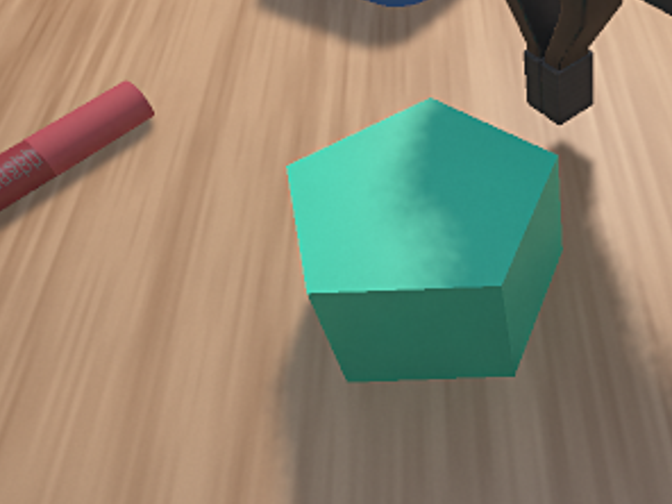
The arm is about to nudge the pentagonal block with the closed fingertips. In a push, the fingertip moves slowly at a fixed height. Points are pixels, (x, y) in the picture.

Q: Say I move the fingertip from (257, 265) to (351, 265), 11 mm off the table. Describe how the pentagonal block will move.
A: It slides along with almost no turn.
